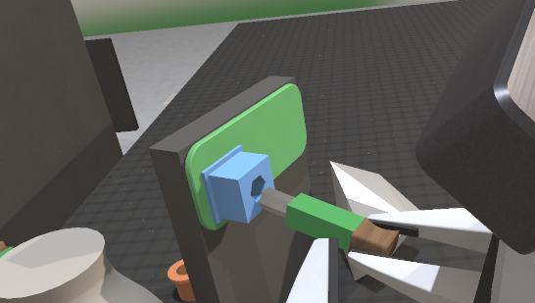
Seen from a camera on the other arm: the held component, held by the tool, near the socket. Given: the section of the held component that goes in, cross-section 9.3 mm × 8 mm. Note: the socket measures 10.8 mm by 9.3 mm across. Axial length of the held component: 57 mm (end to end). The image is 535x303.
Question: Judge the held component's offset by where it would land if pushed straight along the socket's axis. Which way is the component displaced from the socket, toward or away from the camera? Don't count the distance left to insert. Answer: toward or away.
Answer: away

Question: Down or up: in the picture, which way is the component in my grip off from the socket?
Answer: down

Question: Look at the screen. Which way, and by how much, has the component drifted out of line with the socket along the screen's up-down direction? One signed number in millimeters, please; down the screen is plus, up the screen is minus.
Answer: +3.1 mm

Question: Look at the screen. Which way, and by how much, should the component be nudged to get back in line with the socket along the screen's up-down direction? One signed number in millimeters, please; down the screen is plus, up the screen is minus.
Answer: -3.1 mm

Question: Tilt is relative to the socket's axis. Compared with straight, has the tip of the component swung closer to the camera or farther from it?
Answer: closer

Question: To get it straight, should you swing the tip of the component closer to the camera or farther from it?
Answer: farther

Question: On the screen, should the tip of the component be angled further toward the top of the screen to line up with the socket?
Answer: No
